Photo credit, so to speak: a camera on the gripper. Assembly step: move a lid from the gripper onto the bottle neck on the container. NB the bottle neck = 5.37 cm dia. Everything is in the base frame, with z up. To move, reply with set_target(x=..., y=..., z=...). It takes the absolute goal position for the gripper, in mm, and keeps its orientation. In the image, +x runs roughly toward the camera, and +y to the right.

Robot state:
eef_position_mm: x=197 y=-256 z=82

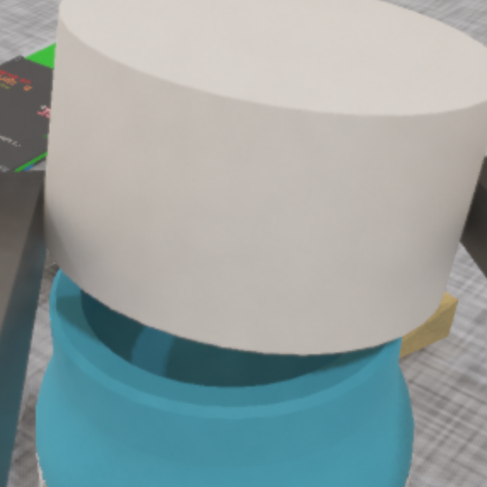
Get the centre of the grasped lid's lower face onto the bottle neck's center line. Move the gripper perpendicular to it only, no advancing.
set_target(x=197, y=-258, z=82)
